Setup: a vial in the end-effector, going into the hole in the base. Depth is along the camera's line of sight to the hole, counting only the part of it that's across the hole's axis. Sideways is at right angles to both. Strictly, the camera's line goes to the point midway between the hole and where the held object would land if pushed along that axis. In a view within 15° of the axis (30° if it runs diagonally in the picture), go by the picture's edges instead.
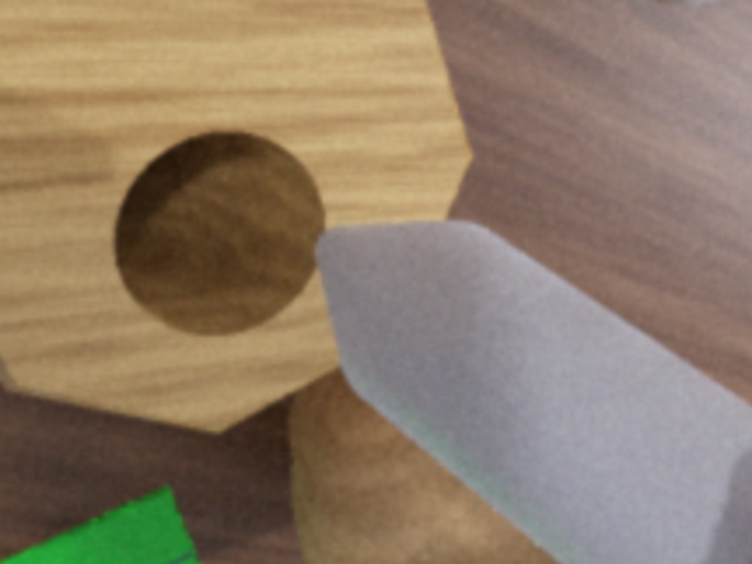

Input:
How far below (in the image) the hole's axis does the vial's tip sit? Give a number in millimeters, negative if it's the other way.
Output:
-5.9

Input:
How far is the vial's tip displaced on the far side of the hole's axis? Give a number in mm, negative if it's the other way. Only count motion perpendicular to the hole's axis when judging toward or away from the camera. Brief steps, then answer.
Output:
Tip at (338,248), hole at (224,236)
Gap along the axis ≈ 11.8 mm
Pushed straight in, it lands at (278,203)
Its miss has a component of 21.1 px to the far side
Scale that way ≈ 9.33 px/mm
Offset = 21.1 / 9.33 = 2.3 mm
So: 2.3

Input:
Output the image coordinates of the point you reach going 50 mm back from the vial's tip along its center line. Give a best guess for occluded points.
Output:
(656,486)

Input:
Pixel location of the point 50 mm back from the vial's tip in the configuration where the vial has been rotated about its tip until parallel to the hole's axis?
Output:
(656,486)

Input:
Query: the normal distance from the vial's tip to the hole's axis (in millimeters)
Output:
6.3 mm
